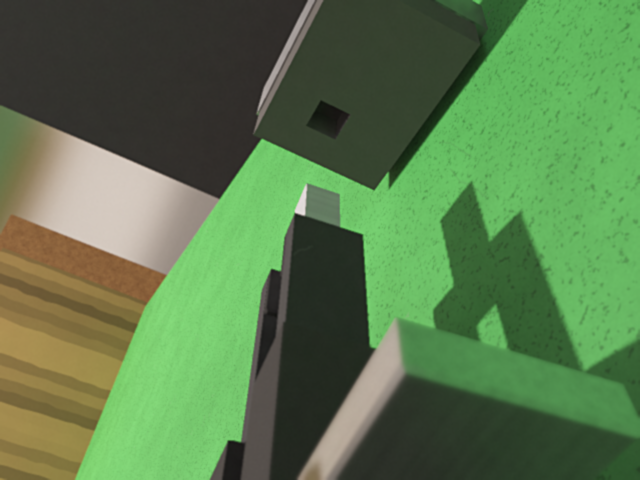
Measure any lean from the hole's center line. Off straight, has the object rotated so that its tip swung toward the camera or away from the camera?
Away from the camera
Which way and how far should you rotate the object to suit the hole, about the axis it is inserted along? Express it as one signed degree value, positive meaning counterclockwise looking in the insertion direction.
-6°
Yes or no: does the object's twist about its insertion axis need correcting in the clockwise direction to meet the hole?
Yes
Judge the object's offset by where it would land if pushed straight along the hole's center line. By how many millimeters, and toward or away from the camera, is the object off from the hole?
0.9 mm toward the camera.
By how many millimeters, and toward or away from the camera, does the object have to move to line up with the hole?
0.9 mm away from the camera.
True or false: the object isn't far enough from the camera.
True
